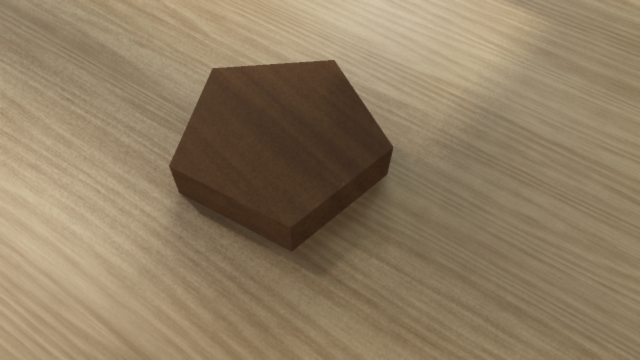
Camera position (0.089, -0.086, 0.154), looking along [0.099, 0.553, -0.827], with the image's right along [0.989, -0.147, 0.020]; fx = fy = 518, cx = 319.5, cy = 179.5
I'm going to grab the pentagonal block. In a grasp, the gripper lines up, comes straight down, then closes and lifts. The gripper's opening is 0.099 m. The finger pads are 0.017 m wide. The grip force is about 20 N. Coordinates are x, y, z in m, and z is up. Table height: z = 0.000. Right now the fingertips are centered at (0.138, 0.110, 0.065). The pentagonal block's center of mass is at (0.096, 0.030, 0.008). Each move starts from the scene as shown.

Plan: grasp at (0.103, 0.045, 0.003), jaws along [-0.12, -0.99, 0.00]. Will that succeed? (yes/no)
no

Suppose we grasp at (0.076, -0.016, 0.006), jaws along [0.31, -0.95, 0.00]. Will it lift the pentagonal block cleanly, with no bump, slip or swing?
No.

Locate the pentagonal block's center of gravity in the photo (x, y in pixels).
(281, 142)

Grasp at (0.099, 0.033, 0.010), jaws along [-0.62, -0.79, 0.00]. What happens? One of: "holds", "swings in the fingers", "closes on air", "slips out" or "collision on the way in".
holds

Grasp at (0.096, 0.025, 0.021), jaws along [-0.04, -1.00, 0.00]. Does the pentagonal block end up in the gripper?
No.
